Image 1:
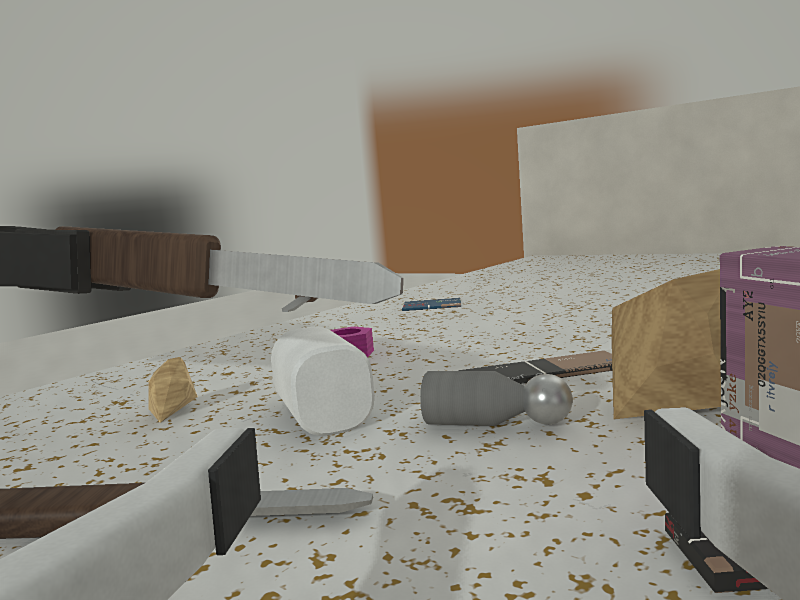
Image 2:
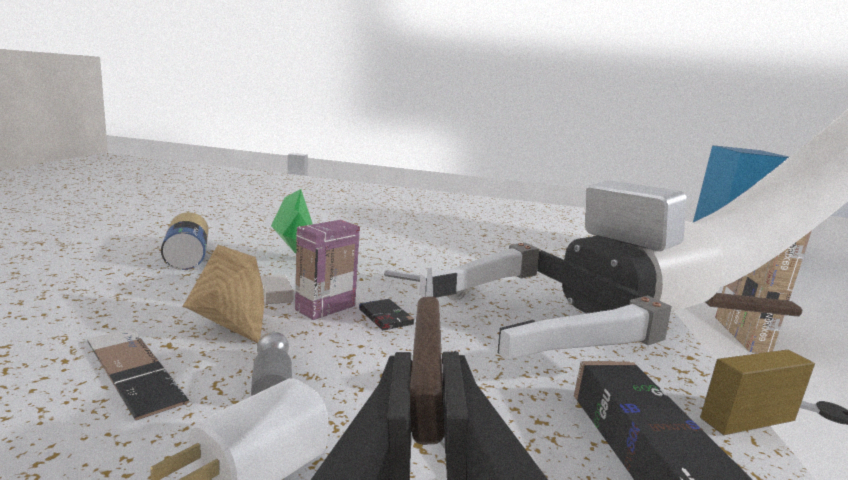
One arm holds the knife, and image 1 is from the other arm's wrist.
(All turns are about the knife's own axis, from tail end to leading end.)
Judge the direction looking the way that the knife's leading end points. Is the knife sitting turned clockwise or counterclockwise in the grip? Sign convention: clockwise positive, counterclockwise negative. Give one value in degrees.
-3
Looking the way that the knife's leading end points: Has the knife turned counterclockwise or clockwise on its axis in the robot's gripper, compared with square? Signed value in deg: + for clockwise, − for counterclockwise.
-3
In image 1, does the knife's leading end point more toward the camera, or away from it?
toward
